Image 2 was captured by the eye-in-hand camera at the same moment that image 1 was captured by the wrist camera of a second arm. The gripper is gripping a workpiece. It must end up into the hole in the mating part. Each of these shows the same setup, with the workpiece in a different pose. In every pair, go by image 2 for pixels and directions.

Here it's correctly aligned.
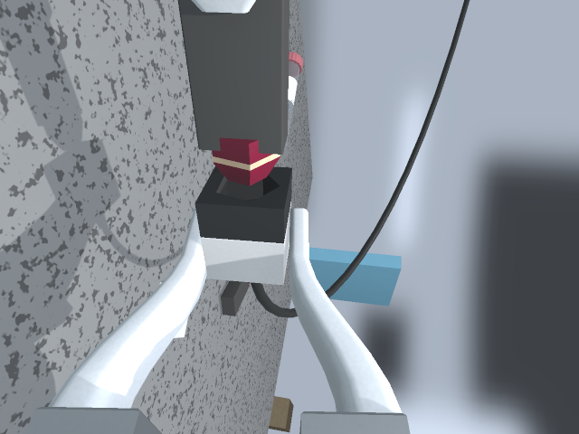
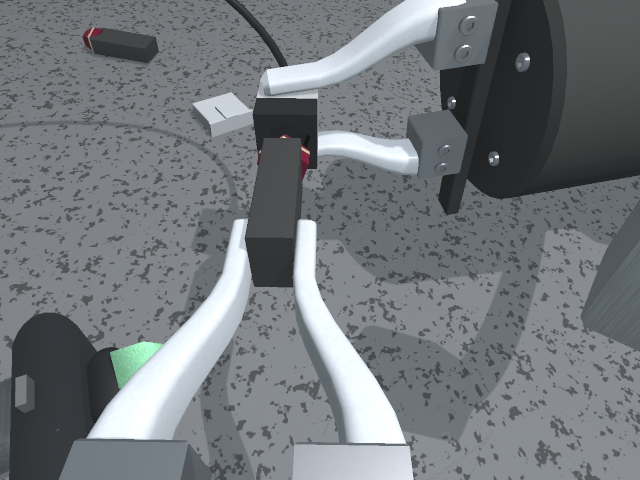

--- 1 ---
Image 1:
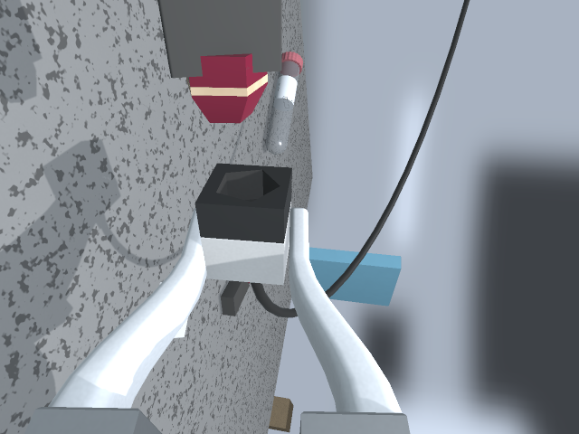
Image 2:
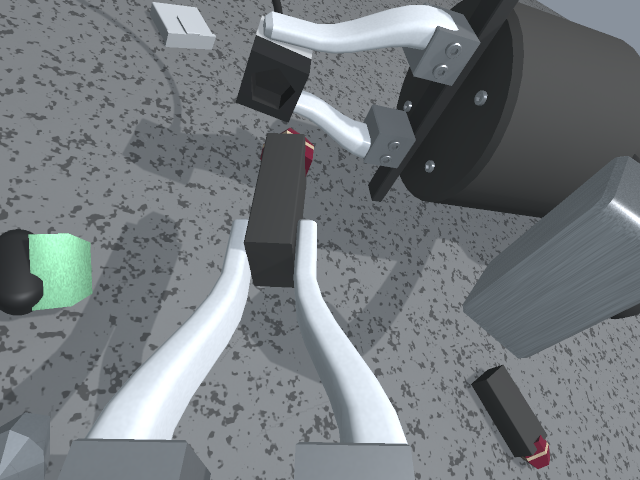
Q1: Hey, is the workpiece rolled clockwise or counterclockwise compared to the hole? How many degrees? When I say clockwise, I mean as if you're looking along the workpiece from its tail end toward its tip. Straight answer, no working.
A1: counterclockwise, 23 deg
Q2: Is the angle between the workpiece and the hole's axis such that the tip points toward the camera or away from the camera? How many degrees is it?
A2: 0 deg
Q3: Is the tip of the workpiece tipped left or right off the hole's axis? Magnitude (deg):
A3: 0 deg
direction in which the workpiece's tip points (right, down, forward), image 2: [0.05, -0.79, 0.62]
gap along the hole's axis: 2.04 cm

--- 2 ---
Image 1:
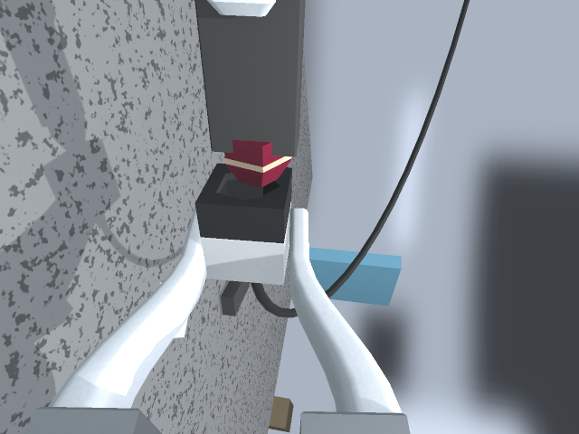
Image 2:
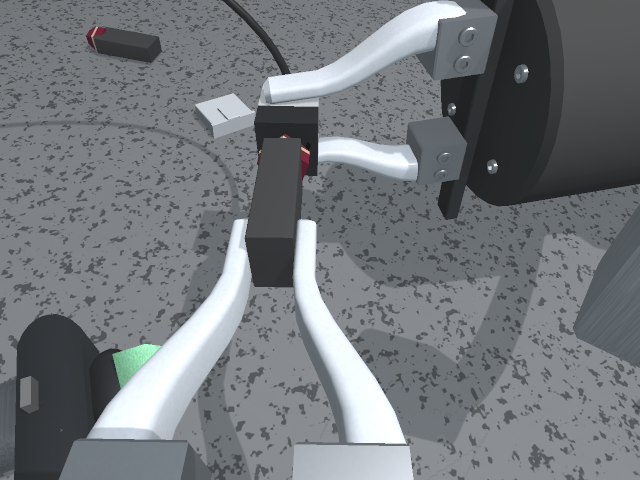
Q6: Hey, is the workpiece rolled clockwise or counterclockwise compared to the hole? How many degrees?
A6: 0 deg
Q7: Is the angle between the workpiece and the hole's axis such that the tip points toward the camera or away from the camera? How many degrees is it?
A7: away, 1 deg
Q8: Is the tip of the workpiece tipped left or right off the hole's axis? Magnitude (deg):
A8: 0 deg
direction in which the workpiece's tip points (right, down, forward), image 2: [0.01, -0.74, 0.68]
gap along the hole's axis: 0.19 cm
